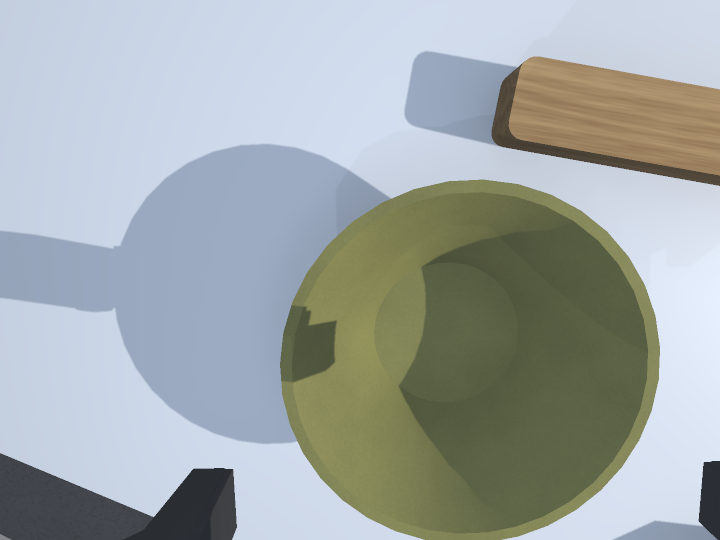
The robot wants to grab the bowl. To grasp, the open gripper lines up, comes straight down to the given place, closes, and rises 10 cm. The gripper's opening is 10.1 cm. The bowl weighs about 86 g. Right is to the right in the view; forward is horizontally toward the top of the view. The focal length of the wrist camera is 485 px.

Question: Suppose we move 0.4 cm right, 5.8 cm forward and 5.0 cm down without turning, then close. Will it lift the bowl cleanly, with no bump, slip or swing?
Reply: No.

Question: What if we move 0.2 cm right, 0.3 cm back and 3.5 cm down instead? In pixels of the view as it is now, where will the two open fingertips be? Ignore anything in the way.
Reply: (274, 433) and (623, 428)

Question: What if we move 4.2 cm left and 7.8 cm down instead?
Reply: (178, 372) and (445, 367)
